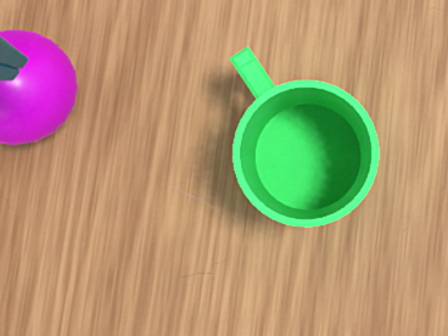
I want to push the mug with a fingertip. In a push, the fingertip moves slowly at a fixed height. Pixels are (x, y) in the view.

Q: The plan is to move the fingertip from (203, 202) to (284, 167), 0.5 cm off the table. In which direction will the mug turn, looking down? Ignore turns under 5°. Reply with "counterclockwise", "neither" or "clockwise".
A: counterclockwise
